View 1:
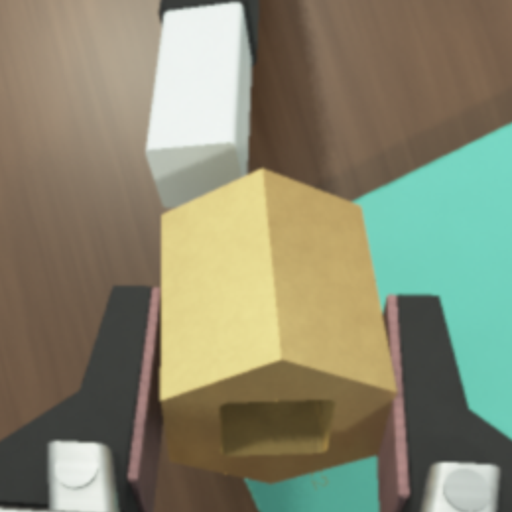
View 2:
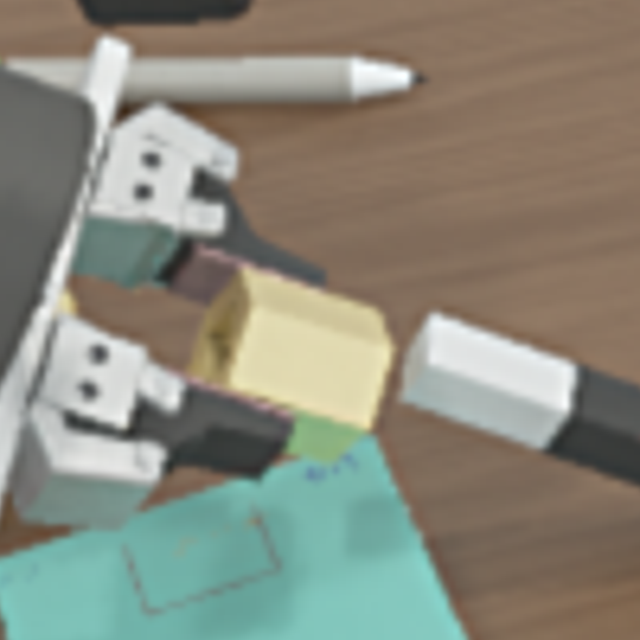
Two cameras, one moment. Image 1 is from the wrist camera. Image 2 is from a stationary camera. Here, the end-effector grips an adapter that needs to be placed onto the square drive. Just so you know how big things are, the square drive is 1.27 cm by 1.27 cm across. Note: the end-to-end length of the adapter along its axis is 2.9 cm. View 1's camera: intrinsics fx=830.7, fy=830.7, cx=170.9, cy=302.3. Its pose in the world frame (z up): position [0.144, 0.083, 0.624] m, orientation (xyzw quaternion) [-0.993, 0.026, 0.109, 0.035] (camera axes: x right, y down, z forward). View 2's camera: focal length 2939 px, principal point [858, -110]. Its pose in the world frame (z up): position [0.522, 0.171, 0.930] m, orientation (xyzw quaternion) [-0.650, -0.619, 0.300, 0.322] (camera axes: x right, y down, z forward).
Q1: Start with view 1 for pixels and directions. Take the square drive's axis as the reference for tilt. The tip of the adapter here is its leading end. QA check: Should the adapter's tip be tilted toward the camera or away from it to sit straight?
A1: The tip should be tilted 4° toward the camera.

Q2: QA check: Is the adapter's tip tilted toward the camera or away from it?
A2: The tip is tilted 4° away from the camera.

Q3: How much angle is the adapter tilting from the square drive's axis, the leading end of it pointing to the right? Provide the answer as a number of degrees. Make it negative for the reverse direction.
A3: -5

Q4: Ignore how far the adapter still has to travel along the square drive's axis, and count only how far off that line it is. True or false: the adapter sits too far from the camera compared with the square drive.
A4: True

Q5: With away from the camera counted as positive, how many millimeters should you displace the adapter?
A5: -3 mm

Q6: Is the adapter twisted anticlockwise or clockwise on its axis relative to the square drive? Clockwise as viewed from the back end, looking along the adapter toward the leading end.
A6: clockwise

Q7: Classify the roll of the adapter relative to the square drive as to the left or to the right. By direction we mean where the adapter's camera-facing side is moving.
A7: right

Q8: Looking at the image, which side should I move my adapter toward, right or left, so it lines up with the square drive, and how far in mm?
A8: Left, 9 mm

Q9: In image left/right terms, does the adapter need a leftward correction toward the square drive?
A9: Yes
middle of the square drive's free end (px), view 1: [197, 176]
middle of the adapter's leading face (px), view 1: [259, 246]
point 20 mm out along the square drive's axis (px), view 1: [187, 291]
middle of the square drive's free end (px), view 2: [417, 357]
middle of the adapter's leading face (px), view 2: [356, 388]
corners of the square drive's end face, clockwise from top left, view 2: [433, 313], [429, 361], [400, 401], [405, 353]
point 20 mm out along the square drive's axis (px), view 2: [322, 323]
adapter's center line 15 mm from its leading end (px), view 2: [285, 366]
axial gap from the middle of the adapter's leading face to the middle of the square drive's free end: 10 mm
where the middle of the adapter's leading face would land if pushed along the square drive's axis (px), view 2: [404, 404]
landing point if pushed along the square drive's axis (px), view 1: [260, 192]

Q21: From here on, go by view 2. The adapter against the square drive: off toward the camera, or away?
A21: toward the camera

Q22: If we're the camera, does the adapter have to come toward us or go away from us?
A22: away from us

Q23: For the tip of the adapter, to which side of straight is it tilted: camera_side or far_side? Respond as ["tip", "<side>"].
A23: ["tip", "far_side"]

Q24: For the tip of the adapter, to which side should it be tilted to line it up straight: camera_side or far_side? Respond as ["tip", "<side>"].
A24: ["tip", "camera_side"]
